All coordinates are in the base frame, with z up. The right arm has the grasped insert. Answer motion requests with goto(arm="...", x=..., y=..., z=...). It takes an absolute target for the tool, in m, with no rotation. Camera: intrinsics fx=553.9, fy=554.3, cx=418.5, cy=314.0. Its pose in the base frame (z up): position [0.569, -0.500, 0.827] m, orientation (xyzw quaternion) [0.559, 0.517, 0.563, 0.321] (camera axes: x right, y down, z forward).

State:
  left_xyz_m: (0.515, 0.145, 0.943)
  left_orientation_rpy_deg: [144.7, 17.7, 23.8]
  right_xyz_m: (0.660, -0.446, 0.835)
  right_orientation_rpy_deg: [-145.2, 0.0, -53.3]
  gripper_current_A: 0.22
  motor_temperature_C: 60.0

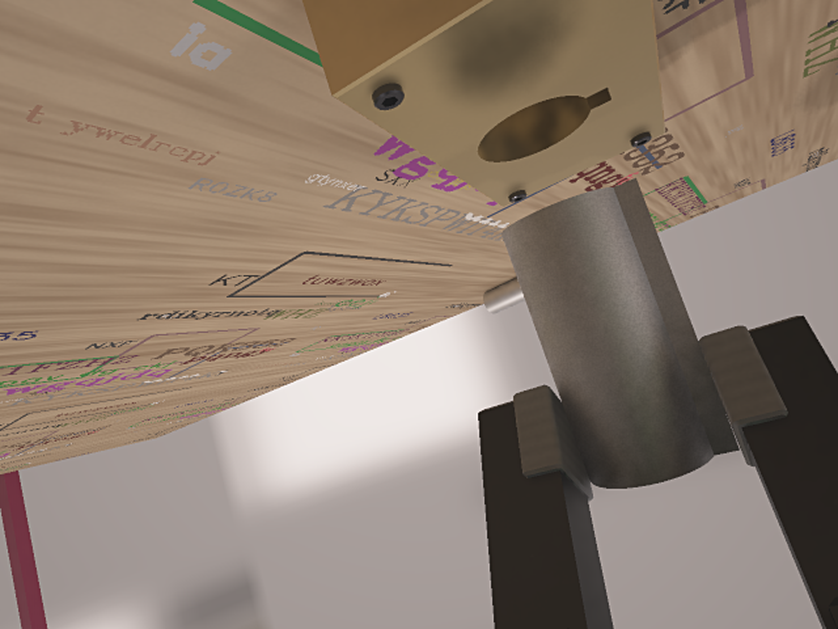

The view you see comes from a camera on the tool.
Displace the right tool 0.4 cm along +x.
goto(arm="right", x=0.664, y=-0.446, z=0.835)
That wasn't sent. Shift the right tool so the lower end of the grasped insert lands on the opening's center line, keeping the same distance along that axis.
goto(arm="right", x=0.660, y=-0.445, z=0.835)
